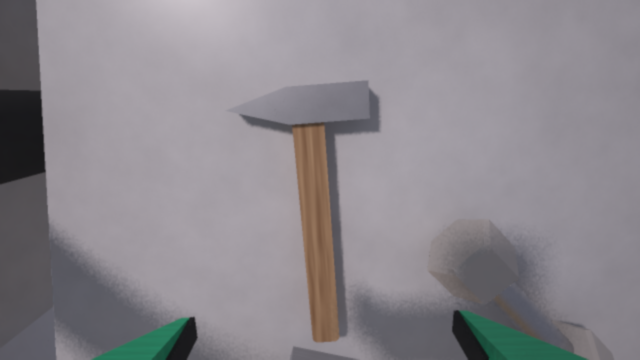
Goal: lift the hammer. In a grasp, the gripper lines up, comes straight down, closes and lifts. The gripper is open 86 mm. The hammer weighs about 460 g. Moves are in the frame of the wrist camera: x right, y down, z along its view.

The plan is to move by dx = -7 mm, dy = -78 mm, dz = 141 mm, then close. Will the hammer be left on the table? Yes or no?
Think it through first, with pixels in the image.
Open fingertips: (256, 143) and (368, 140)
Their height above the table: 7 mm
Way in: clear.
The fingers overlap it by 12 mm from their tips.
Width at the pads: 23 mm
Once gripped, the pads press on it head-on.
Weight: about 460 g
Center of mass: (312, 120), 17 mm horizontally from the middle of where it's gripped
The pads can hold that.
Answer: No

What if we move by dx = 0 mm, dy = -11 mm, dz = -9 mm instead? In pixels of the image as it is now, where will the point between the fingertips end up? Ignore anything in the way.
(324, 299)

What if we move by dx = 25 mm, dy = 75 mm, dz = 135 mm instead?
(355, 344)

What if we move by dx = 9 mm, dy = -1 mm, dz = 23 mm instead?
(345, 296)

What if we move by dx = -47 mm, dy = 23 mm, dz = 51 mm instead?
(228, 325)

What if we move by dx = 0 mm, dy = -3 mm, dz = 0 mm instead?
(324, 314)

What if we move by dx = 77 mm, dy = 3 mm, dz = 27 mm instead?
(506, 303)
